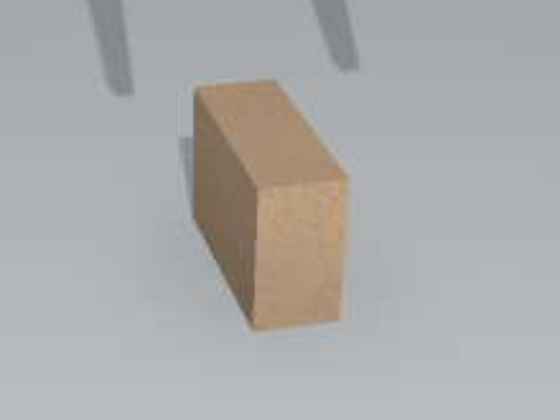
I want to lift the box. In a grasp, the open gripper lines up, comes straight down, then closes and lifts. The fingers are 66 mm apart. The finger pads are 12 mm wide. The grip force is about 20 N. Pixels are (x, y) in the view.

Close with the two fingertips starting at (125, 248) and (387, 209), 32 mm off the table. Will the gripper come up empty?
Yes.
